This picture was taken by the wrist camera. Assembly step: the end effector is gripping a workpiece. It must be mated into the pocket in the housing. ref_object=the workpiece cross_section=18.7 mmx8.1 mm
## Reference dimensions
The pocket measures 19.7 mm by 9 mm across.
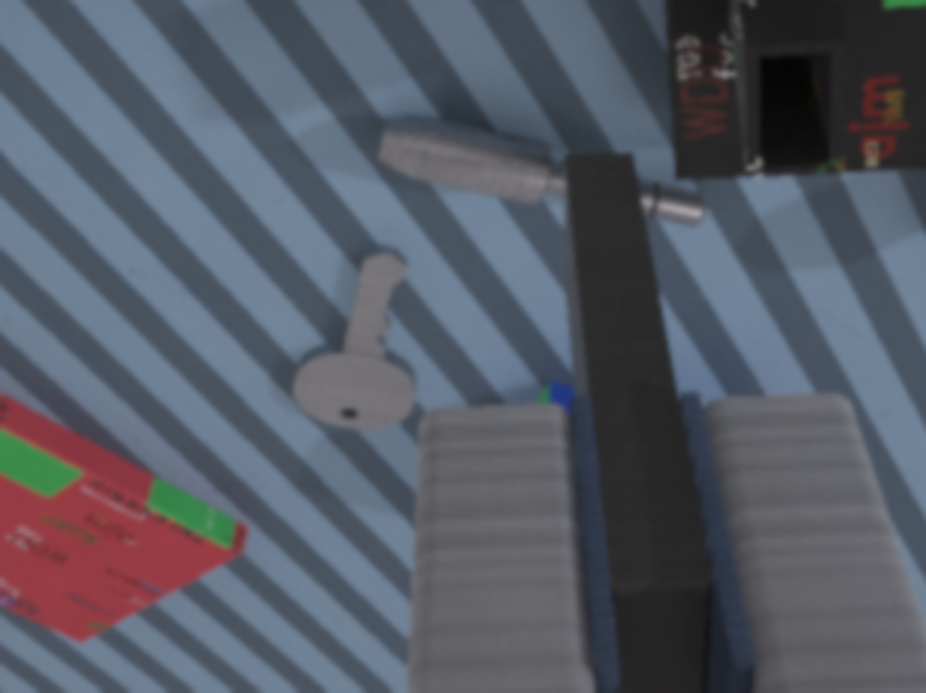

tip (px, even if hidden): (597, 216)
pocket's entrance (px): (795, 112)
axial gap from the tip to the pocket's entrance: 17.8 mm
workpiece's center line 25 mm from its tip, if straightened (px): (597, 394)
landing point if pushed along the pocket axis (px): (597, 114)
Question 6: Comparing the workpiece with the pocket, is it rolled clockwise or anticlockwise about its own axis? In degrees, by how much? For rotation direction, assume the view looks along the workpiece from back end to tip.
5° clockwise
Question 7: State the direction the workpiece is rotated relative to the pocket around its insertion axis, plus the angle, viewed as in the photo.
clockwise, 5°
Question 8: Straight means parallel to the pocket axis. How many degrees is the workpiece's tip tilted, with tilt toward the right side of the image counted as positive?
-6°
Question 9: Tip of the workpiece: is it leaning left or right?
Left.
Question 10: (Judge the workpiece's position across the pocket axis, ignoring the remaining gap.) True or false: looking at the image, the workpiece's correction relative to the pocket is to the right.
True
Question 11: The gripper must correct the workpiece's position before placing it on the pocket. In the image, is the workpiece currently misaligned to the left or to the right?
To the left
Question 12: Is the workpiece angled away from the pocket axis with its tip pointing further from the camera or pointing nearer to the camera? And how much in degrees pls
11° further
